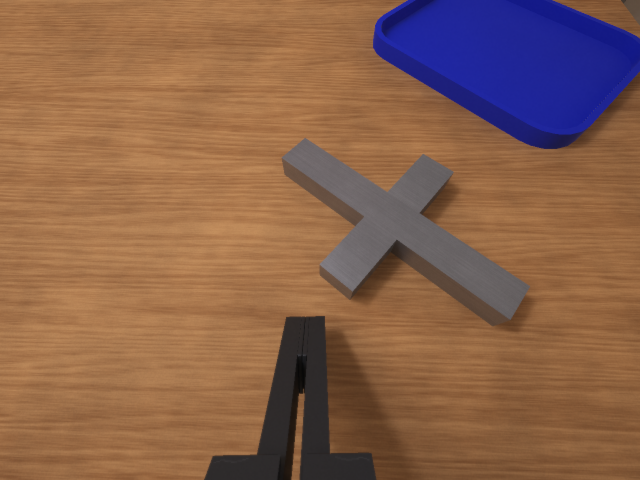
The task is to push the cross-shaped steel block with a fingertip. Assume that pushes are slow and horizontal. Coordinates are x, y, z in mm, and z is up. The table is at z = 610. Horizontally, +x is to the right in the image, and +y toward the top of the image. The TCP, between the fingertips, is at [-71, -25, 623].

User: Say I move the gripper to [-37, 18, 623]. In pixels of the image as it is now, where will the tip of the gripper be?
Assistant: [363, 258]

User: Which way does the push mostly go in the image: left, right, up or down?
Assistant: up

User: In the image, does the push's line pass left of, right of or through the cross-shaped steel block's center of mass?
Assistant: Through it

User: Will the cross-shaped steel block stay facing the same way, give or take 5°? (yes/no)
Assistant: yes

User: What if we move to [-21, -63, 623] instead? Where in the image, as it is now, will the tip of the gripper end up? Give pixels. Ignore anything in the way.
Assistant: [407, 414]
